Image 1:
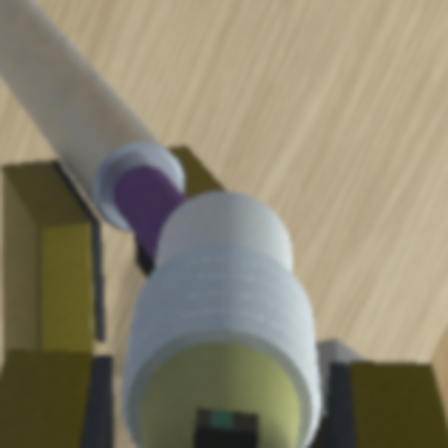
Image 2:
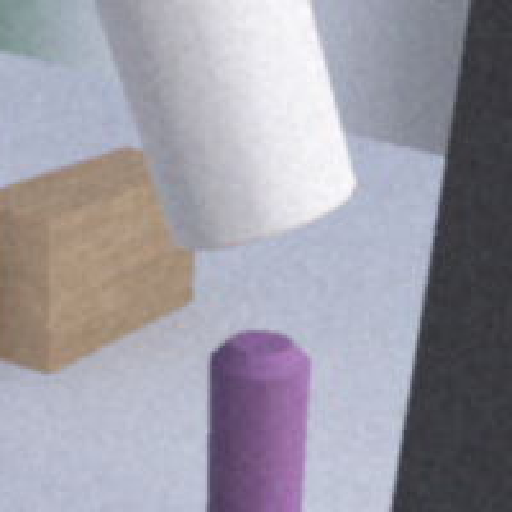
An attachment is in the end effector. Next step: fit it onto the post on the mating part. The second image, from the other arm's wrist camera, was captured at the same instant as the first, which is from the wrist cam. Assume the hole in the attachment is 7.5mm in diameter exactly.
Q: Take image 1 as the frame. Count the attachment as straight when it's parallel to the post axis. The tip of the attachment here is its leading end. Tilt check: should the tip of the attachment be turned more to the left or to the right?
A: left
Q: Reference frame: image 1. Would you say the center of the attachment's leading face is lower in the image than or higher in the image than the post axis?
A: Higher
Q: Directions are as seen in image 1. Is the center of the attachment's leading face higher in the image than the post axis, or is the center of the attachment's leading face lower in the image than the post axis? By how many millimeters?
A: 5.0 mm higher
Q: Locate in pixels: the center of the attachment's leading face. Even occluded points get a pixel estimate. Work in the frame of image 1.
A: [224, 253]
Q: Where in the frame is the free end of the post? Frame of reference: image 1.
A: [204, 270]
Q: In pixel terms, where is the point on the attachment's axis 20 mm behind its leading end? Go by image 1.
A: [222, 338]
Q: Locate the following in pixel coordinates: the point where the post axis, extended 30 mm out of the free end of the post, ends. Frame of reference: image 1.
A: [310, 403]
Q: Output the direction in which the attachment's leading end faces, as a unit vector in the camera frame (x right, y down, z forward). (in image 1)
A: [-0.05, -0.49, 0.87]
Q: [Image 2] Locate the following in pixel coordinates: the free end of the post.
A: [261, 341]
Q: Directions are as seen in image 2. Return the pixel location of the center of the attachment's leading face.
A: [264, 214]
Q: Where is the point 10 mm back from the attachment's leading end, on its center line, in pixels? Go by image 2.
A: [218, 61]
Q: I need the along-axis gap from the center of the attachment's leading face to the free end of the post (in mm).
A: 7.1
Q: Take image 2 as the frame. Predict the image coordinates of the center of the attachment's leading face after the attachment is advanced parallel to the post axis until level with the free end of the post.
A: [260, 316]
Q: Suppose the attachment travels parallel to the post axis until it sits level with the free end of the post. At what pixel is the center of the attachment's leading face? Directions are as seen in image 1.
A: [202, 226]
